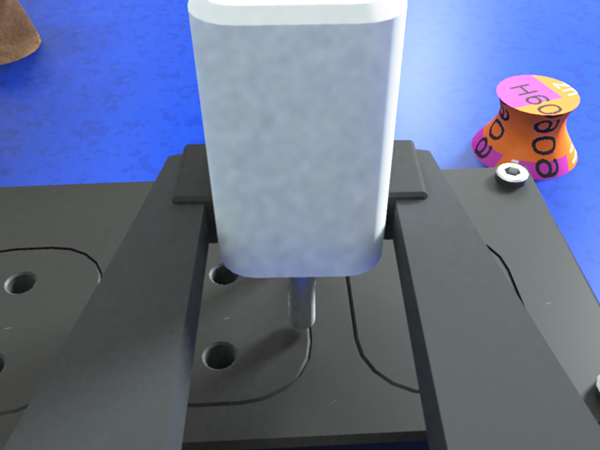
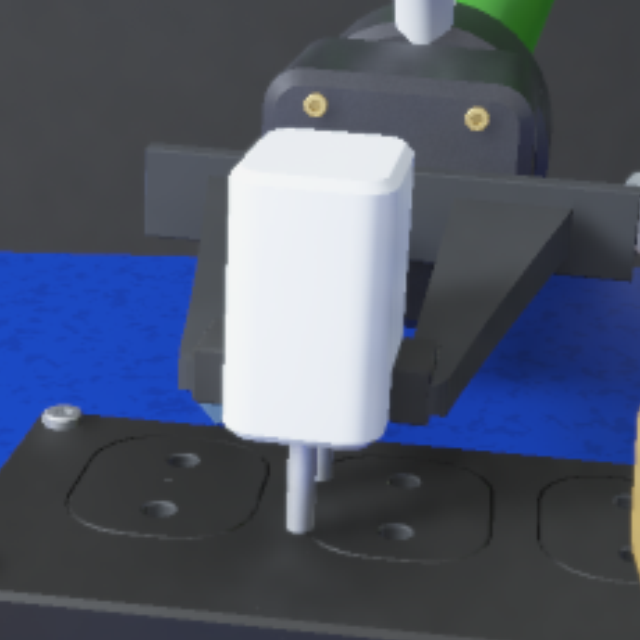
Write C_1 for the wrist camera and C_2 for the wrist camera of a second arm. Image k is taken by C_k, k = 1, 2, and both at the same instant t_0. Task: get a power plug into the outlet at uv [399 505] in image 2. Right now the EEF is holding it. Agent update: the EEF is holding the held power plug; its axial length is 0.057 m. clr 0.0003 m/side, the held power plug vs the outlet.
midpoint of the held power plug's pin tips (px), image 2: (309, 503)
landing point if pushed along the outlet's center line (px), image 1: (301, 286)
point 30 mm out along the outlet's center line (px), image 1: (203, 174)
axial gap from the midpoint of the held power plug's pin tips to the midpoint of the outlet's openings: 1.5 mm
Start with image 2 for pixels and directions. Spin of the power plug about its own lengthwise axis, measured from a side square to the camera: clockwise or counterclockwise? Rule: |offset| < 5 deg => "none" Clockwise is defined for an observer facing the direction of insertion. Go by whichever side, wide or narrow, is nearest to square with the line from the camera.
clockwise
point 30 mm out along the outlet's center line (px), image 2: (411, 332)
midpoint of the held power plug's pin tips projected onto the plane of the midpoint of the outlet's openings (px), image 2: (309, 511)
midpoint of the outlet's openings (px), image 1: (222, 311)
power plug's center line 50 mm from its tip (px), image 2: (324, 201)
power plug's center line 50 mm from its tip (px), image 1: (297, 13)
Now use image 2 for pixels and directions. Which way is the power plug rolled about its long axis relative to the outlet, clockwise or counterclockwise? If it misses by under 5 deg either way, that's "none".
none
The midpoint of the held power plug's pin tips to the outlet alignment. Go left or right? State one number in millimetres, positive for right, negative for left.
14.5
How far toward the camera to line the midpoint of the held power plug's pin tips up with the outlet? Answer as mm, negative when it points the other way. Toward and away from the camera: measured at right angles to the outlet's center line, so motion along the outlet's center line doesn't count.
-4.2
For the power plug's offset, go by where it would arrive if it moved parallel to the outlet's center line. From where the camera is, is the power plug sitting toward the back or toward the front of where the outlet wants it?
front
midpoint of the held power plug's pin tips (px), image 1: (301, 280)
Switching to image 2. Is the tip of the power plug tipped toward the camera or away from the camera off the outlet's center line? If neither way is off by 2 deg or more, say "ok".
ok
